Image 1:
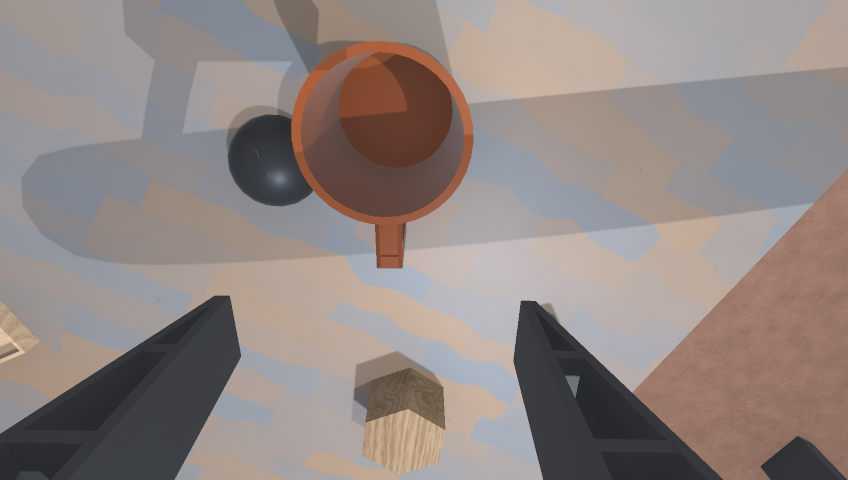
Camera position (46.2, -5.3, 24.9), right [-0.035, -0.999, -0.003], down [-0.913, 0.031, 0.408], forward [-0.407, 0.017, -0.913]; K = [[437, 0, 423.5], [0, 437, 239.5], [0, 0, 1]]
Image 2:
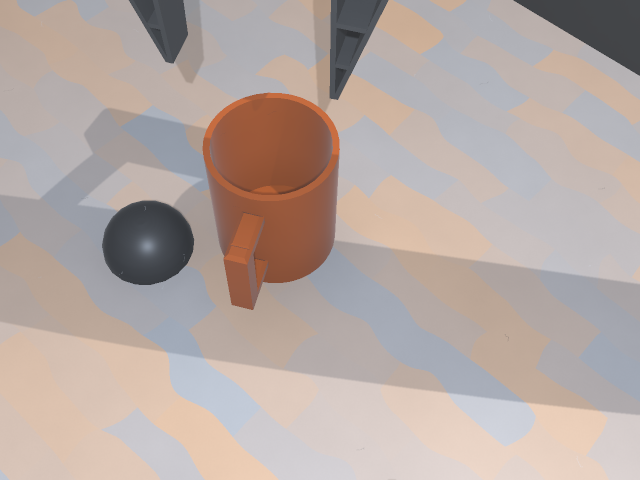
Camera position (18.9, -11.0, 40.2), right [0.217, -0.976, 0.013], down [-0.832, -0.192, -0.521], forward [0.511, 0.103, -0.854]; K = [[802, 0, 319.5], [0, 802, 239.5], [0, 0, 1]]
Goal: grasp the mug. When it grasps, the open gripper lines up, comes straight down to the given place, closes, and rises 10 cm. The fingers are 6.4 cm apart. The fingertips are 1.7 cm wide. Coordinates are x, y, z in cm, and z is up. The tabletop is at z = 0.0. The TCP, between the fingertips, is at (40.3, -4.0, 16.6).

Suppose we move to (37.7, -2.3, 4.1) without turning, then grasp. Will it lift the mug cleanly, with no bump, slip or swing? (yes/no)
yes

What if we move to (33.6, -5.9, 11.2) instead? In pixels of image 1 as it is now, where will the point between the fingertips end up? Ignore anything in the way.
(451, 385)

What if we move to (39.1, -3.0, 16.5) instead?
(338, 366)
